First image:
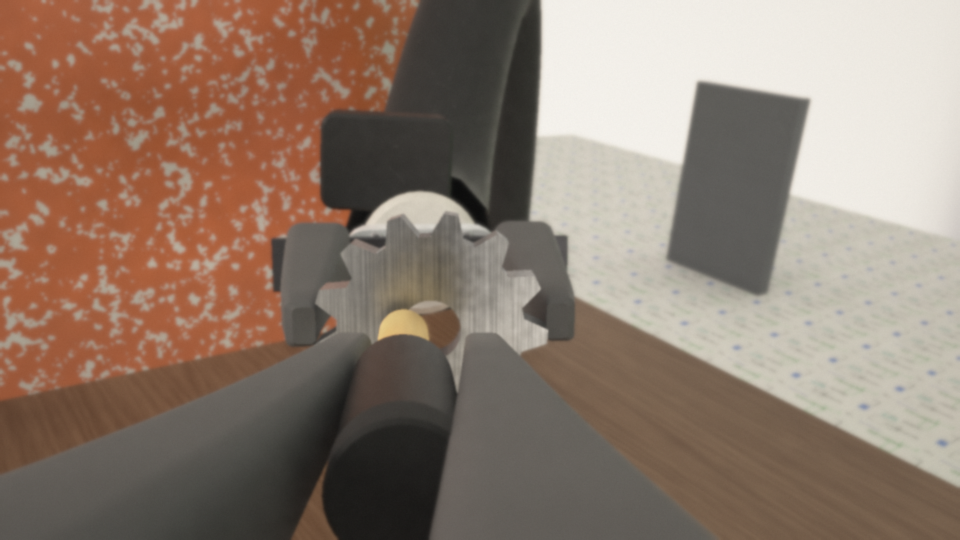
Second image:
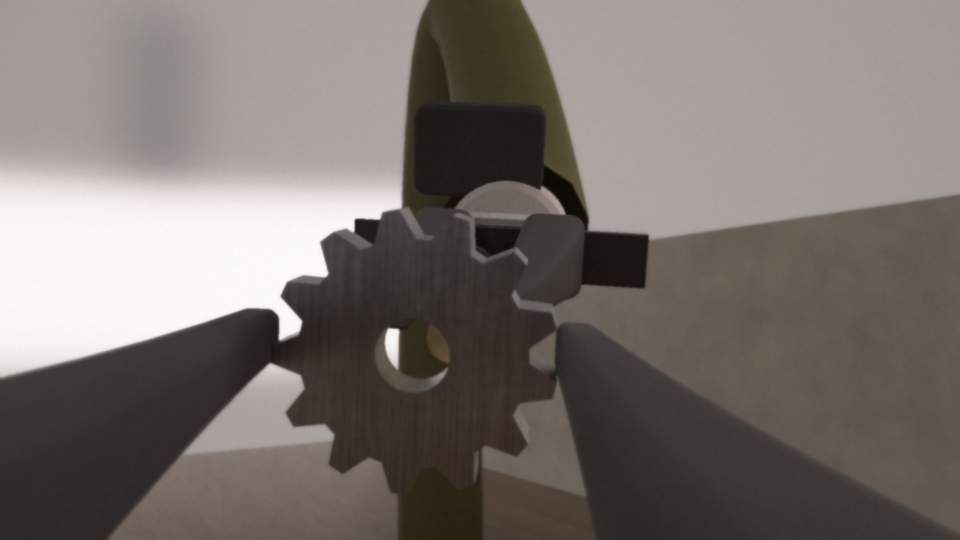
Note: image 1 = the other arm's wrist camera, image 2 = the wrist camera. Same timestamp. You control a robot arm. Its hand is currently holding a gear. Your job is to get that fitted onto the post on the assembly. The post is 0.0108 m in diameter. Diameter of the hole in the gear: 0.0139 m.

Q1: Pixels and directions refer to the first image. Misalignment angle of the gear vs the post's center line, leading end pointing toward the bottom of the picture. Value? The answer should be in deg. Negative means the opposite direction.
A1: +1
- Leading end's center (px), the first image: (430, 330)
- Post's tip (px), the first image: (403, 333)
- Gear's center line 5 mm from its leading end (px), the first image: (431, 325)
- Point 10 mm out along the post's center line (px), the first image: (403, 324)
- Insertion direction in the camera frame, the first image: [0.09, 0.13, -0.99]
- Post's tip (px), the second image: (453, 337)
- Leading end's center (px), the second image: (420, 344)
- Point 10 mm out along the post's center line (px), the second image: (450, 350)
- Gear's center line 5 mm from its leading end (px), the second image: (416, 350)
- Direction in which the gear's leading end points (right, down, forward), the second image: [0.09, -0.13, 0.99]
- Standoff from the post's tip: 4.7 mm
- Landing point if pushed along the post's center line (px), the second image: (422, 338)
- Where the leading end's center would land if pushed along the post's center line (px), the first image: (431, 335)

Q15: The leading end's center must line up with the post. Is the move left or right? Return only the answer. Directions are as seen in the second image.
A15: Right
